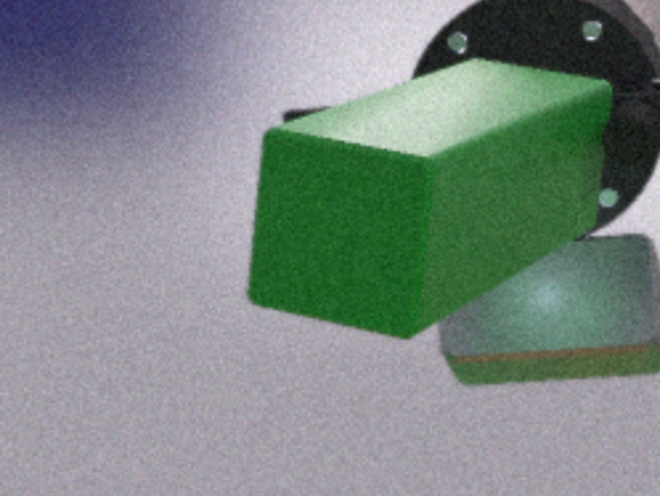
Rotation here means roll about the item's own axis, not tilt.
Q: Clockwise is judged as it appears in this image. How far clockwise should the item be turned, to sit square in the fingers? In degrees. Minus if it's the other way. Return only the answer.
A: -13
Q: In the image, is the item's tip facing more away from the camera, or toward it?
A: toward
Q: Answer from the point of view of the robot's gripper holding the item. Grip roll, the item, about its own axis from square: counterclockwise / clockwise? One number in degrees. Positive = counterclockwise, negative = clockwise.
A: 13
